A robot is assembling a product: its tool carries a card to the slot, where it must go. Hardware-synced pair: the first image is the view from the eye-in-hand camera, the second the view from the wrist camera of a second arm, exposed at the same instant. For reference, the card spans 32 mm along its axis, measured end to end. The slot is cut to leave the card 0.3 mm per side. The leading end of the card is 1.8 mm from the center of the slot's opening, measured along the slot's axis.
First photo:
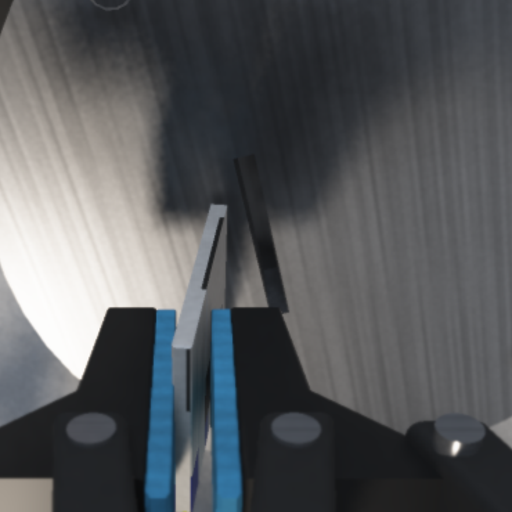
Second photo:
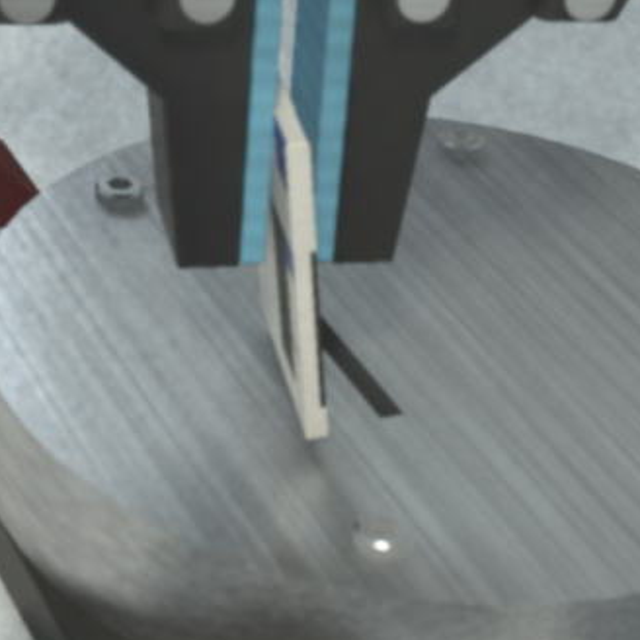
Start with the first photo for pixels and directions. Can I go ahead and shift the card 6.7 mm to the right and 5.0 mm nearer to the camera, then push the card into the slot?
No. Tilt the card's tail end 9° to the right, pivoting on its leading end. Turn it 14° anticlockwise, as seen from its tail end. Then make that move, and slide it straight in.
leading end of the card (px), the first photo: x=217, y=284
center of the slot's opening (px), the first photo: x=262, y=240
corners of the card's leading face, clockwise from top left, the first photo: x=211, y=203, x=227, y=204, x=223, y=356, x=209, y=355
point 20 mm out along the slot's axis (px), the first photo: x=275, y=324
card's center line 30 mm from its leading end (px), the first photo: x=185, y=424
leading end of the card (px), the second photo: x=293, y=369
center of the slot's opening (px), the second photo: x=338, y=351
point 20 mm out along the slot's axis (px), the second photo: x=359, y=181
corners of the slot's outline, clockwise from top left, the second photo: x=276, y=292, x=299, y=289, x=404, y=414, x=380, y=419
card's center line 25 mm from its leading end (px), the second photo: x=277, y=149
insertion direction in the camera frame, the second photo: [-0.10, 0.81, 0.57]
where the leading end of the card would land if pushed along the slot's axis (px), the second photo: x=291, y=384
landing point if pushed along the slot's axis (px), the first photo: x=217, y=277

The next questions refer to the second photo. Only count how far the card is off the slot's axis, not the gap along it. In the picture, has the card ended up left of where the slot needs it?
Yes

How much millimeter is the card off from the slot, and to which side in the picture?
4.3 mm to the left

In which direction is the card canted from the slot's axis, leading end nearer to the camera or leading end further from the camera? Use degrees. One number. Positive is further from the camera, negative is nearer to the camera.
2

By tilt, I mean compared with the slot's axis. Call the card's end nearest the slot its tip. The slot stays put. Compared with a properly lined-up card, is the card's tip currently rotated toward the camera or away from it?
The tip is rotated 2° away from the camera.
